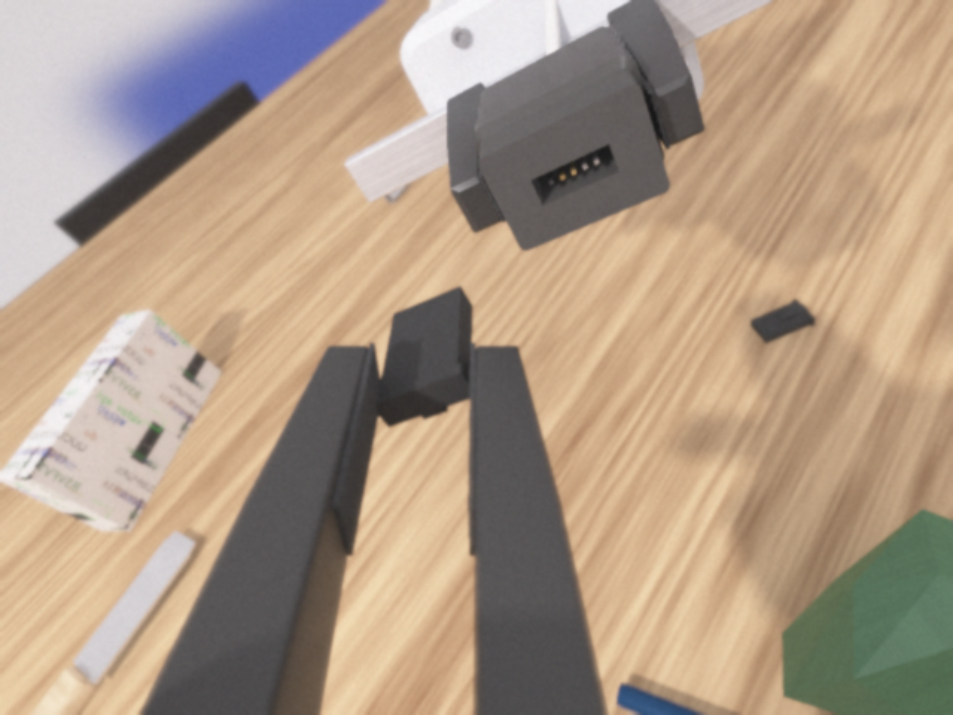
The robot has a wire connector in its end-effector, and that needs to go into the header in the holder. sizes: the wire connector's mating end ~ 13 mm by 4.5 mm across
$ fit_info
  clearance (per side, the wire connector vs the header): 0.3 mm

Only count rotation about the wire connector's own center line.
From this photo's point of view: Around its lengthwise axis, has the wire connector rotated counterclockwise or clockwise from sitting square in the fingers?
counterclockwise
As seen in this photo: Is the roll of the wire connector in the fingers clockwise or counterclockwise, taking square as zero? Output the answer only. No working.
counterclockwise
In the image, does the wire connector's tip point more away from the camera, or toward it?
away
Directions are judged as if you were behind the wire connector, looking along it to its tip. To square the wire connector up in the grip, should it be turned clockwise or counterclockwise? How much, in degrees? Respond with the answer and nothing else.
26 degrees clockwise
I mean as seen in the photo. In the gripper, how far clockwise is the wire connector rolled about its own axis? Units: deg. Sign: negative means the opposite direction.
-26
